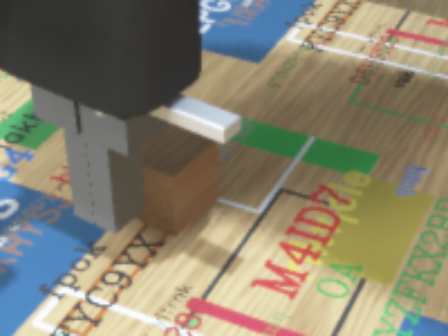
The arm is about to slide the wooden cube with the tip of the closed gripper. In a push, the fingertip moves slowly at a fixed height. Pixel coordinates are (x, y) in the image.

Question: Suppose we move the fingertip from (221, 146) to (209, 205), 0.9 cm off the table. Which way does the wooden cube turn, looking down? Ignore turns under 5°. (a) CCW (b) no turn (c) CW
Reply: c
